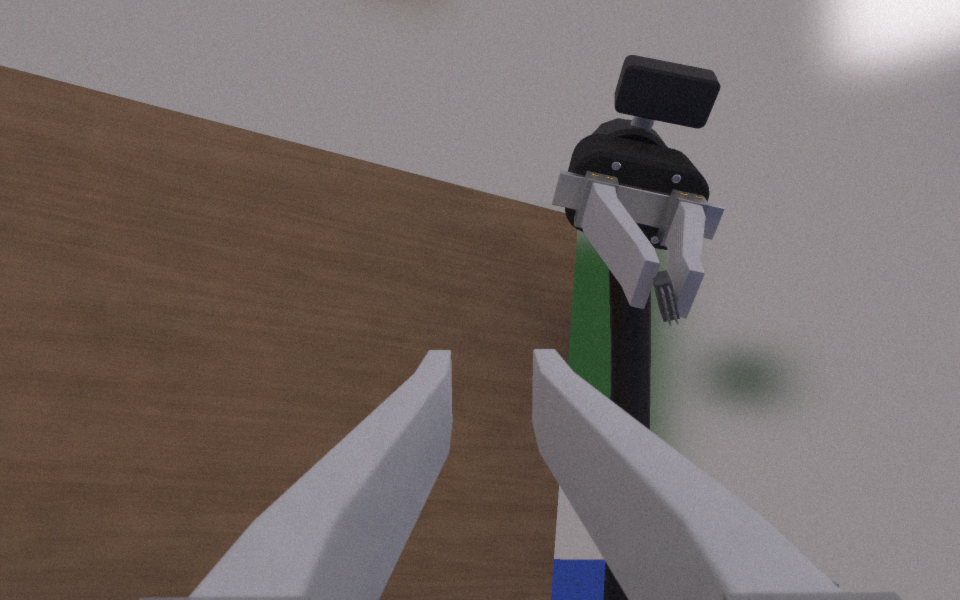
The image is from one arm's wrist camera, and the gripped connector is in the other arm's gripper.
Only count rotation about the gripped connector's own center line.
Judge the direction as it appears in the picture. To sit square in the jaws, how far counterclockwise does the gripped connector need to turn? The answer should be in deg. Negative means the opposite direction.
-29

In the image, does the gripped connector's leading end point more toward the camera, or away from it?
Toward
